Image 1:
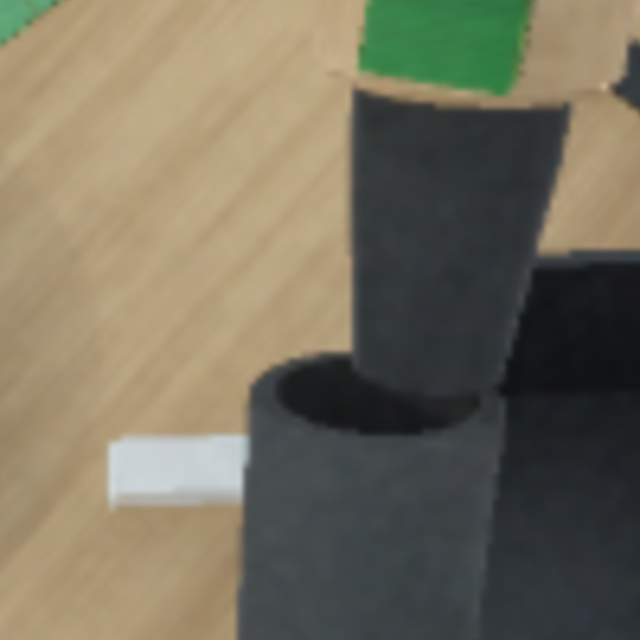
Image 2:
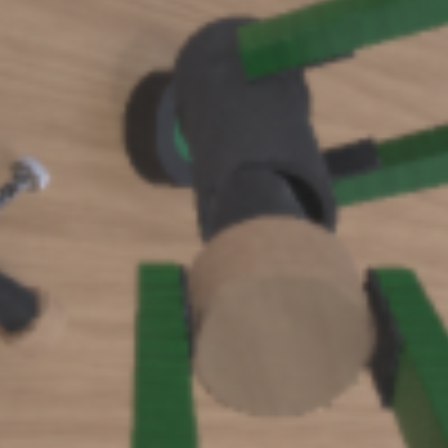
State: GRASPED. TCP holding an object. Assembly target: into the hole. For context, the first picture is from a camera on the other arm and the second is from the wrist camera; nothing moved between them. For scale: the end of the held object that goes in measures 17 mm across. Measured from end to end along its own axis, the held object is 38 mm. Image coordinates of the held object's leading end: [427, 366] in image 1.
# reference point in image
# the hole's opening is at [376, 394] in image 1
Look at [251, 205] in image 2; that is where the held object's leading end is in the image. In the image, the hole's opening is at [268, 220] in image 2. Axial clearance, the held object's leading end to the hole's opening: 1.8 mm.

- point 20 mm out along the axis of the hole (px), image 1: [398, 155]
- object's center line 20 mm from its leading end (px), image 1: [458, 126]
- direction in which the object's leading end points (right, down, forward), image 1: [-0.02, 0.84, 0.54]
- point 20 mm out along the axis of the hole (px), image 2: [284, 291]
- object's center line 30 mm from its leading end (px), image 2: [274, 313]
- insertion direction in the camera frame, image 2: [-0.01, -0.54, 0.84]
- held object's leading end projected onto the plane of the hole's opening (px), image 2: [249, 199]
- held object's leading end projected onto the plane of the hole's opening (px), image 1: [424, 386]
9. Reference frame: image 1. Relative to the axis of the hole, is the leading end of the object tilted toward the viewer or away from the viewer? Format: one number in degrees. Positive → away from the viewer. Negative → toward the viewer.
0
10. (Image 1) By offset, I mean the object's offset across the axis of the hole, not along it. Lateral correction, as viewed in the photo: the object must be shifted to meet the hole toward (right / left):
Left
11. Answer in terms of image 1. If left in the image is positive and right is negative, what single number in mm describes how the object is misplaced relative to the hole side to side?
-4.0 mm
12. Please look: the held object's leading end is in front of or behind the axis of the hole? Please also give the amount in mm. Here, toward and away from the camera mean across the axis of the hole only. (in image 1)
behind, 2.6 mm
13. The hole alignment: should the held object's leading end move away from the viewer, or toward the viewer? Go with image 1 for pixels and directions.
toward
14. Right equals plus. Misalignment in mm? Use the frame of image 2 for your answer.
-2.1 mm
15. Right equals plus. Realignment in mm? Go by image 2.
2.1 mm
